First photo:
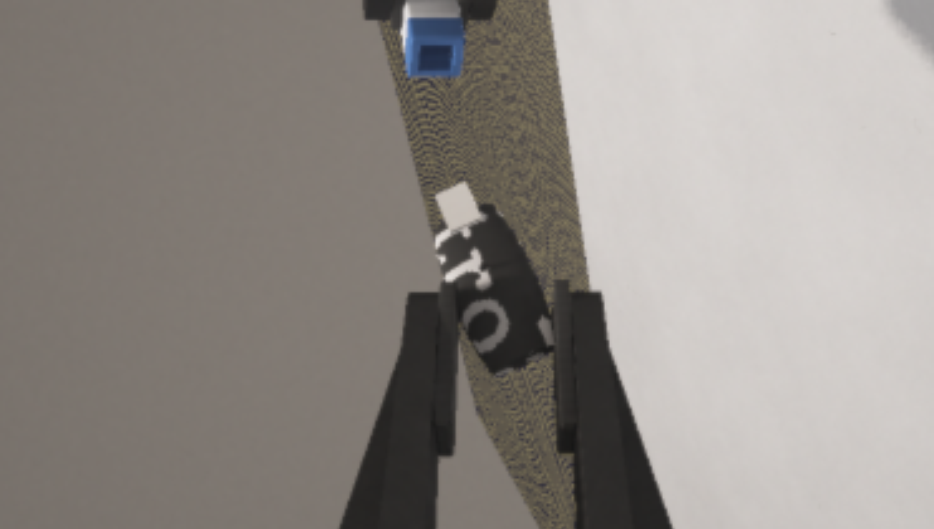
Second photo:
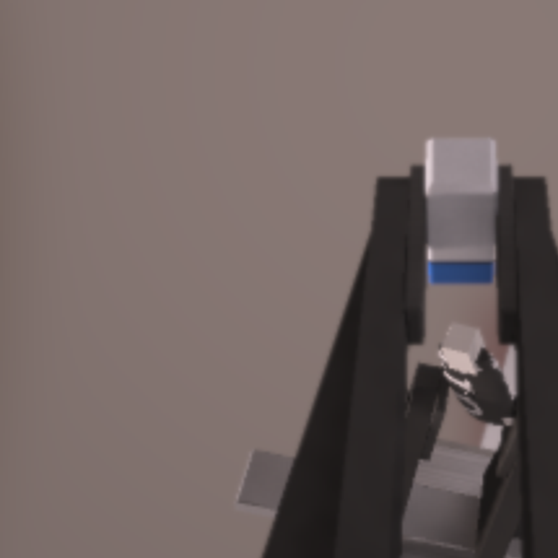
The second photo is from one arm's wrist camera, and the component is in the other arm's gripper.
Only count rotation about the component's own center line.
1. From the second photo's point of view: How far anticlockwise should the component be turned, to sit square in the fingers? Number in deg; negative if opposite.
13
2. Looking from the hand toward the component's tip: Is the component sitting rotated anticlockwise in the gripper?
Yes
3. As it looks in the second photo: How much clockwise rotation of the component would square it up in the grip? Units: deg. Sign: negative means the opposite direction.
-13
